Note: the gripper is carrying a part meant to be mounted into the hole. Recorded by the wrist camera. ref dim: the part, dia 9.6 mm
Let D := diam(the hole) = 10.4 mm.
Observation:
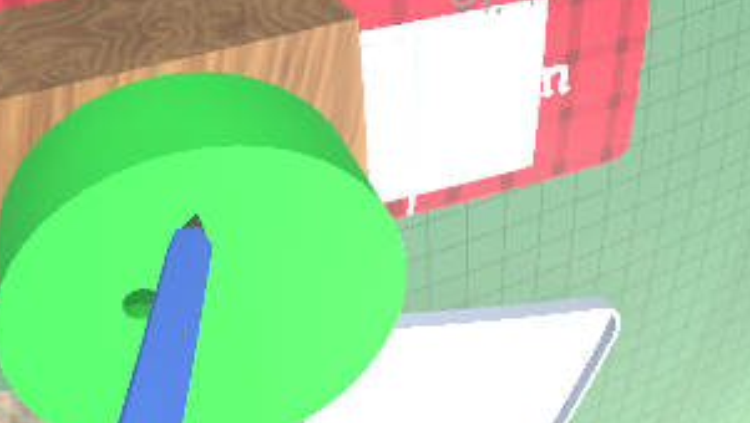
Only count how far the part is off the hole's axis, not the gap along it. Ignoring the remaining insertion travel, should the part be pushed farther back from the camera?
Yes.
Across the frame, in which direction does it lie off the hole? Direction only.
right
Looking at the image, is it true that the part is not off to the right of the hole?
No
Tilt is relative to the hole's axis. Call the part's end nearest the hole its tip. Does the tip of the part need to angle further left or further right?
Further left
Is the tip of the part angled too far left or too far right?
Too far right
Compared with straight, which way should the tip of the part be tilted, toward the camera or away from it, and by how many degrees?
Toward the camera, 14.4°
